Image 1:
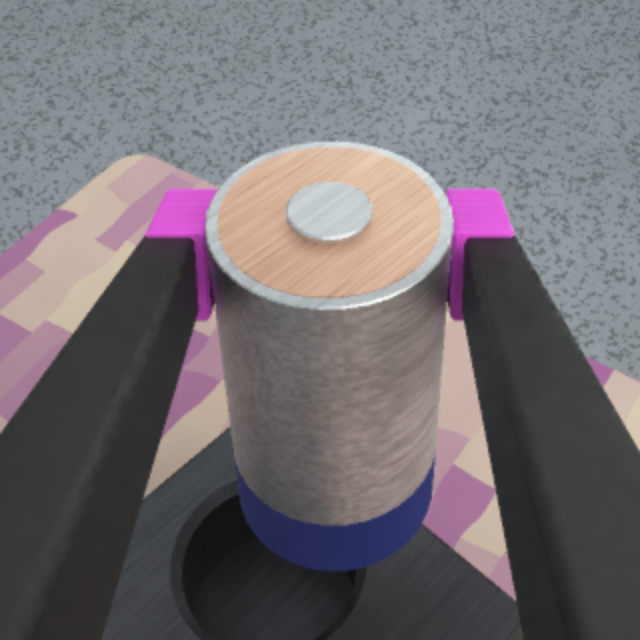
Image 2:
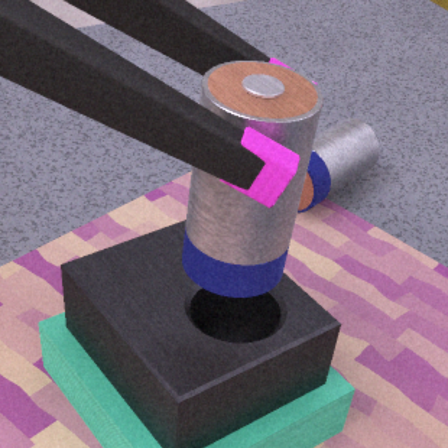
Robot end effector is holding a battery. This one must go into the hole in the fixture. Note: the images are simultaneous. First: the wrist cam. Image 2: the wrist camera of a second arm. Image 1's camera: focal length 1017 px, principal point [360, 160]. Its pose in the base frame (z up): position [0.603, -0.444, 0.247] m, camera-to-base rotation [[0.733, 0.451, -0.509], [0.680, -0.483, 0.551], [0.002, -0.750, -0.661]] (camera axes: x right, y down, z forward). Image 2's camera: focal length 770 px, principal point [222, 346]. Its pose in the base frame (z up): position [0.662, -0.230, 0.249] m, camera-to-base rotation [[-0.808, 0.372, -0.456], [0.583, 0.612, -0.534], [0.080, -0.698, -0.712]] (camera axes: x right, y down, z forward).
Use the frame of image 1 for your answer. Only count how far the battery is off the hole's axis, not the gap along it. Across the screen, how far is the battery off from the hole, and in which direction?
13.0 mm to the right
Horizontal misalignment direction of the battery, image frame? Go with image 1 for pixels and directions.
right
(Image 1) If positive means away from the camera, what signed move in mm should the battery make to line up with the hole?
+2.9 mm
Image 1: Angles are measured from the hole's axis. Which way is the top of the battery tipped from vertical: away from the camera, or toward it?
away
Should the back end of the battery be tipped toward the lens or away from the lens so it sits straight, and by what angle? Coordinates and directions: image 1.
Toward the lens, 2°
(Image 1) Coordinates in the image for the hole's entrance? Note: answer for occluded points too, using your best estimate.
[269, 559]
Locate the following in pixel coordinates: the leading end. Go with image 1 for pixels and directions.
[336, 481]
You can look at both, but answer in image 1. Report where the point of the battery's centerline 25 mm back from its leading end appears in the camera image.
[333, 388]
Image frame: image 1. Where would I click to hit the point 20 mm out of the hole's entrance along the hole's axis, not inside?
[262, 504]
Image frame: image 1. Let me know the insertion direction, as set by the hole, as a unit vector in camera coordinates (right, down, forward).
[0.00, 0.75, 0.66]
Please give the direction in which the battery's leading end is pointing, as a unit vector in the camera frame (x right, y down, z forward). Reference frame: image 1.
[0.00, 0.78, 0.63]
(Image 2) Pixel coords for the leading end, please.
[232, 263]
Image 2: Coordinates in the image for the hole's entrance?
[235, 306]
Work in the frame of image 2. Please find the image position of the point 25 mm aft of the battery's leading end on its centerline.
[243, 200]
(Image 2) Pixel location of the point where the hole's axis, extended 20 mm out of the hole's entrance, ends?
[241, 263]
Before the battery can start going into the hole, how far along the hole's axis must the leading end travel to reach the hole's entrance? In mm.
30.1 mm
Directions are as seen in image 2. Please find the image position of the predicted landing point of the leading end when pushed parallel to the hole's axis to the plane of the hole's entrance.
[224, 330]
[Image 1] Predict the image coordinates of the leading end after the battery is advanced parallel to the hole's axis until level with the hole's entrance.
[338, 567]
